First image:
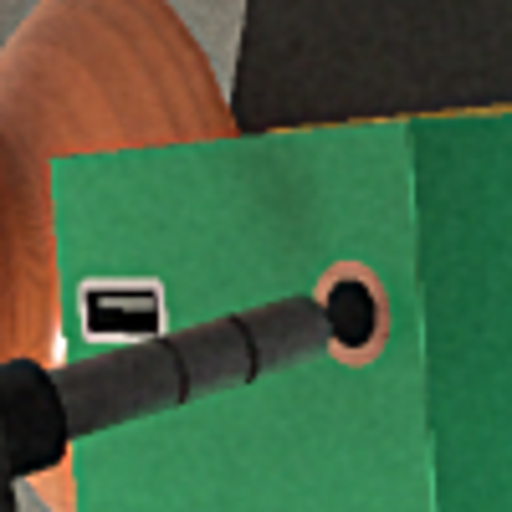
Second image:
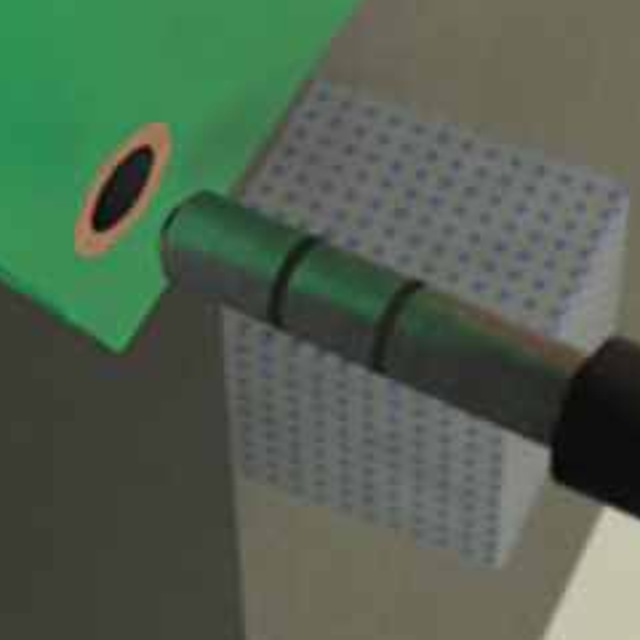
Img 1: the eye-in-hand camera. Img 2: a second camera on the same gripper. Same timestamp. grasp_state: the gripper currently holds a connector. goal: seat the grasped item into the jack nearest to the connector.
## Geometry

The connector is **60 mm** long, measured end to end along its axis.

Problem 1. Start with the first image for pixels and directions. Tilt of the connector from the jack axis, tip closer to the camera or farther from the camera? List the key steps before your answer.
Tip at (316, 324)
30 mm back along its center line: (36, 412)
If it were straight, that would be at (51, 359)
The difference has a component of 26.7 px farther from the camera
At about 6.99 px/mm, that's 26.7 / 6.99 = 3.8 mm
Its back end leans asin(3.8 / 30) = 7° that way, so its tip points closer to the camera
Answer: closer
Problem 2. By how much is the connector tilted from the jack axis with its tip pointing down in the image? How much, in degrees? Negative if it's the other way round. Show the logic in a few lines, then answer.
Tip at (316, 324)
30 mm back along its center line: (36, 412)
If it were straight, that would be at (51, 359)
The difference has a component of 51.5 px down in the image
At about 11.99 px/mm, that's 51.5 / 11.99 = 4.3 mm
Its back end leans asin(4.3 / 30) = 8° that way, so its tip points up in the image
Answer: -8
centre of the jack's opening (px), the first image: (351, 313)
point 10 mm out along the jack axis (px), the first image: (270, 323)
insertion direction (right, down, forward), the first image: [0.85, -0.08, 0.53]
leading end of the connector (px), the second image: (178, 231)
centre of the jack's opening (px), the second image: (122, 188)
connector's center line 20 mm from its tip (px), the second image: (447, 347)
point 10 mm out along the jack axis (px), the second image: (250, 266)
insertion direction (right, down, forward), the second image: [-0.85, -0.49, 0.20]
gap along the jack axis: 4.9 mm
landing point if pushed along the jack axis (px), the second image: (115, 192)
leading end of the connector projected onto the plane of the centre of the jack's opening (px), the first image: (355, 319)
